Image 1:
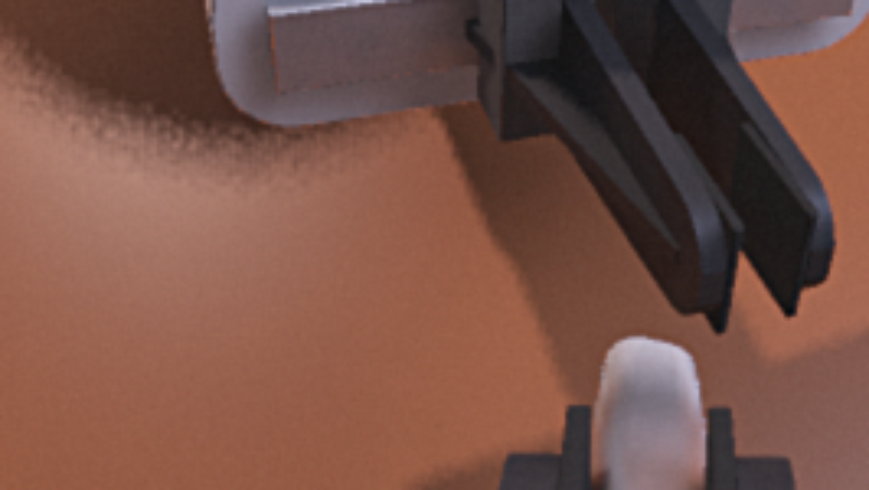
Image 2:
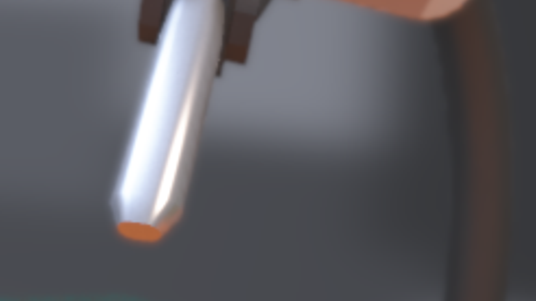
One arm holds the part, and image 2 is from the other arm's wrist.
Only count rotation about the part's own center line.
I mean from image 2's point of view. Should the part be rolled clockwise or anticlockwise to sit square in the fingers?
clockwise

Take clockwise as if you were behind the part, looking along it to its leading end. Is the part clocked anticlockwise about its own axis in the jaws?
no

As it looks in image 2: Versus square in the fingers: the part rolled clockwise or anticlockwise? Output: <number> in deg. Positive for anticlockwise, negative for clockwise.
13

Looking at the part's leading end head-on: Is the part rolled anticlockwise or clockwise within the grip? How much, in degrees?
13° anticlockwise
